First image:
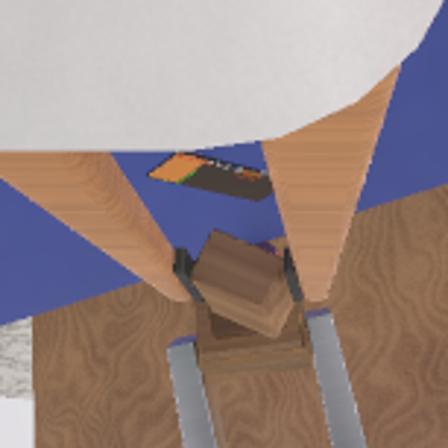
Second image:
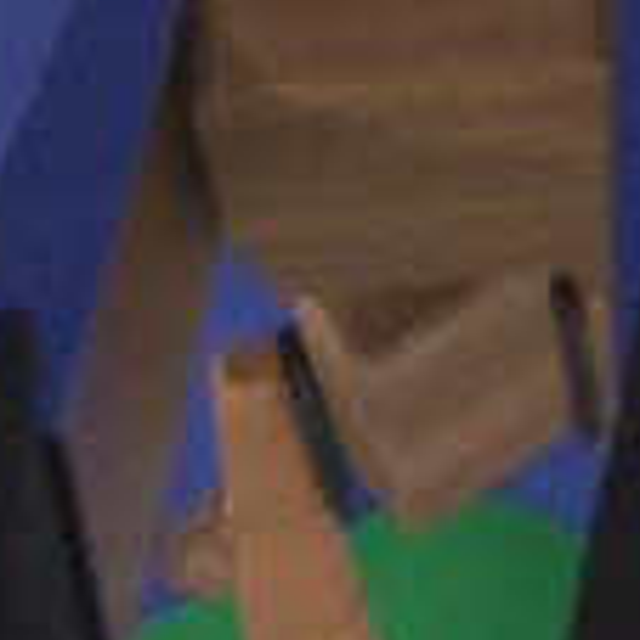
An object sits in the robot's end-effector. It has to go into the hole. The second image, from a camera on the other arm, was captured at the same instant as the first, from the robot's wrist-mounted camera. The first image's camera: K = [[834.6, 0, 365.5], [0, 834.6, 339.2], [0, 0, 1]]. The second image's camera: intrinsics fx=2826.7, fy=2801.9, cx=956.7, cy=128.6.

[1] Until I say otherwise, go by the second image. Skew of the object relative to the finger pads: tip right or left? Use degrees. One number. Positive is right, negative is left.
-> 0
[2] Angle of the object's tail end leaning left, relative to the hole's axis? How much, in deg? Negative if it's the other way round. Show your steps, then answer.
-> Tip at (413, 261)
20 mm back along its center line: (450, 406)
If it were straight, that would be at (438, 405)
The difference has a component of 12.2 px right
At about 13.35 px/mm, that's 12.2 / 13.35 = 0.9 mm
Its tail end leans asin(0.9 / 20) = 3° that way, so its tip points left
So: -3
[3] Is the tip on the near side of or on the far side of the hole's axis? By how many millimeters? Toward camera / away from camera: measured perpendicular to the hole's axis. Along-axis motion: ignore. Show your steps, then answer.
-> The second image: tip at (413, 261), hole at (435, 180)
The first image: tip at (254, 303), hole at (246, 309)
Let g be the gap along the axis, d the offset away from the second image's camera, and s the offset to the right in the second image
s ≈ -2.4 mm
In the second image it looks 5.5 mm out along the axis: 0.58 g - 0.81 d - 0.01 s = 5.5
In the first image it looks 0.8 mm out along the axis: 0.29 g + 0.92 d + 0.27 s = 0.8
Solving: g = 8.1 mm, d = -1.0 mm
So: 1.0 mm to the near side
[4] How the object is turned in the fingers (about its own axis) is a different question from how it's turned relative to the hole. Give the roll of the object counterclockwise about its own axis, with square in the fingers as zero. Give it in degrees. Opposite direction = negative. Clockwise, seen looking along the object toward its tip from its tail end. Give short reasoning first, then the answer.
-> Across its tip, its midline runs from (328, 317) to (495, 207)
Square in the fingers, that would run from (312, 286) to (513, 237)
So it's rolled about 24° clockwise
So: -24
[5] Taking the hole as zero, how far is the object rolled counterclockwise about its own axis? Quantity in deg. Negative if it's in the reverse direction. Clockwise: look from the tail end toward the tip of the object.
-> -33
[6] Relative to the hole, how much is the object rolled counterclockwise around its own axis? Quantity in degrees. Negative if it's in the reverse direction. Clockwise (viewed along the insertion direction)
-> -33
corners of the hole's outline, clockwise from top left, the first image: (206, 289), (280, 279), (287, 329), (212, 340)
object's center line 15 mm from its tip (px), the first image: (244, 282)
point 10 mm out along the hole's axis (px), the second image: (447, 260)
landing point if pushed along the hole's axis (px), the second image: (402, 198)
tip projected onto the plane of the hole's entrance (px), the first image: (257, 313)
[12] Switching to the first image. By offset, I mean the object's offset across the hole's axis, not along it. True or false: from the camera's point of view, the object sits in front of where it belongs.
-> True
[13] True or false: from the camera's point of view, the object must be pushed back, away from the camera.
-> True
